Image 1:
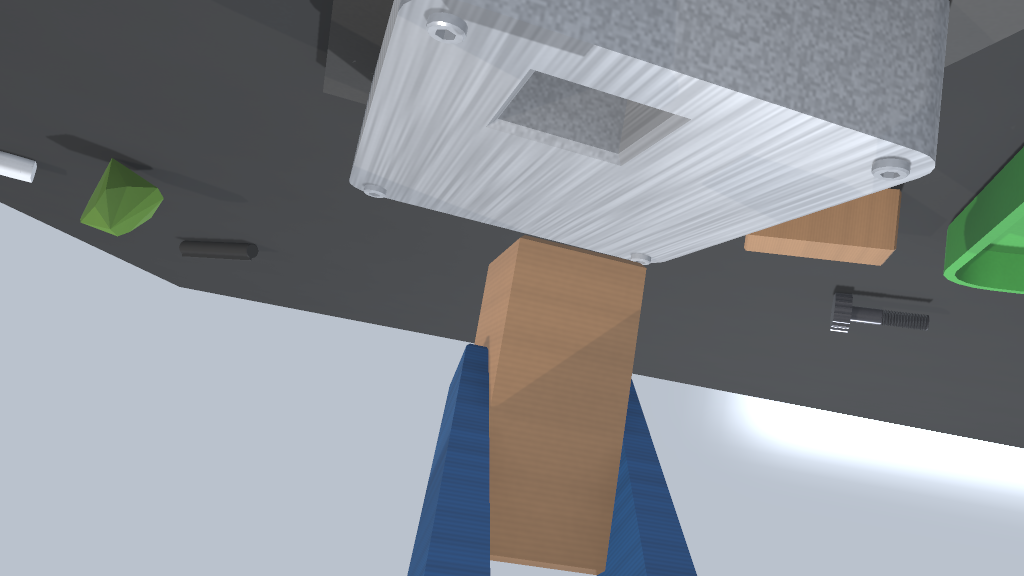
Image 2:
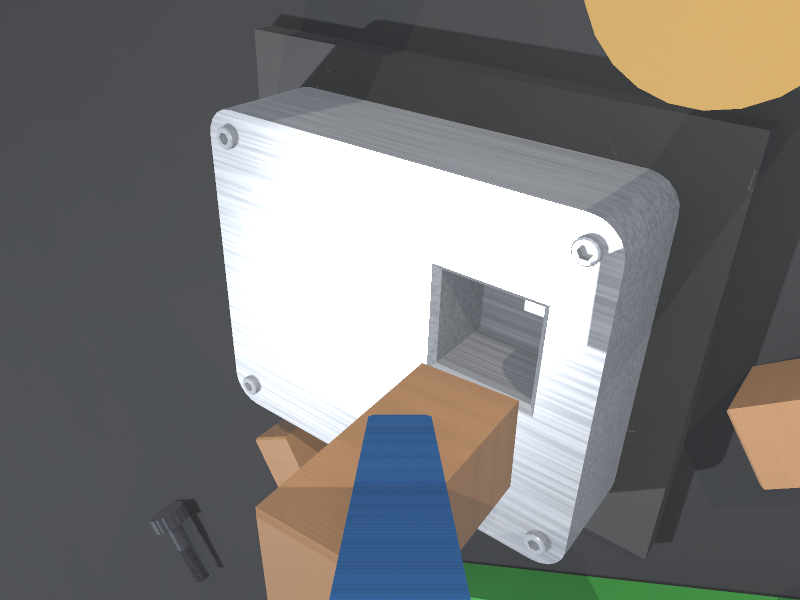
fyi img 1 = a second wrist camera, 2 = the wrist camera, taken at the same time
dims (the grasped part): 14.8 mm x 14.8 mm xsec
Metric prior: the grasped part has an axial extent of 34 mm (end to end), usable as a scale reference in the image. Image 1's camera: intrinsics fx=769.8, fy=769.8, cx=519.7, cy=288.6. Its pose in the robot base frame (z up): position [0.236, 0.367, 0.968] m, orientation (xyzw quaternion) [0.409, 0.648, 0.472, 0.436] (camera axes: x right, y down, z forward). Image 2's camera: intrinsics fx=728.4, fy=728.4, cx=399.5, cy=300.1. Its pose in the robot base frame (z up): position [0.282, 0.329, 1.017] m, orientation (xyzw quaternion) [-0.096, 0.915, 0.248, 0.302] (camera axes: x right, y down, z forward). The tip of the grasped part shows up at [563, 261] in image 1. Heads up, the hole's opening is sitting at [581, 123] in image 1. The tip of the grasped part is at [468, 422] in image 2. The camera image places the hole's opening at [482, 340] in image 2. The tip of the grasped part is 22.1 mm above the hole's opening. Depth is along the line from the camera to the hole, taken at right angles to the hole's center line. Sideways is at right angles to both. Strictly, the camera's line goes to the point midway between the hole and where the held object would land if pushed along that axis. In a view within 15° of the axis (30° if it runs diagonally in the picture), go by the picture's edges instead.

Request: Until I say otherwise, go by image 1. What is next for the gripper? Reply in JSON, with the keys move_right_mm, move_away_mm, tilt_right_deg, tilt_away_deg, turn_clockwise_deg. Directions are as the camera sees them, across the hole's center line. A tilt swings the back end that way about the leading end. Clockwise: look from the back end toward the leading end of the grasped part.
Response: {"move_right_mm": -0.9, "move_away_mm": 11.2, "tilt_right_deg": -1, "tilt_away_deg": 2, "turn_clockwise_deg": 2}
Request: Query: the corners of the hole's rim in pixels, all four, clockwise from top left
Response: [536, 75], [678, 119], [617, 161], [496, 126]
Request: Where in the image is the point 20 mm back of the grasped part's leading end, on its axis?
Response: [536, 430]
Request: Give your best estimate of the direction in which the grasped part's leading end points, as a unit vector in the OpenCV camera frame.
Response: [0.17, -0.96, 0.21]
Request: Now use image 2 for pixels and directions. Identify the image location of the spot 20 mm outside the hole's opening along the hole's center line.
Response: [412, 398]
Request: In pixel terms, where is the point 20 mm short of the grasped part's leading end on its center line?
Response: [384, 511]
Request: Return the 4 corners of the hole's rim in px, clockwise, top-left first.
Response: [438, 271], [541, 310], [527, 408], [432, 365]
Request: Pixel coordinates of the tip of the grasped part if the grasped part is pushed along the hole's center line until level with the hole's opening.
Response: [542, 351]
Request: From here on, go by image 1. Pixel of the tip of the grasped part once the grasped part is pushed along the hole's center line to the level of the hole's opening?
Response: [594, 89]
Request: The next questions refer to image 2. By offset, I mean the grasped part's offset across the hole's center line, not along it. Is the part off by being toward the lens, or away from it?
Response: Toward the lens, 8.1 mm.
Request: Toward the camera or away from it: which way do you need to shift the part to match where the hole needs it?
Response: Away
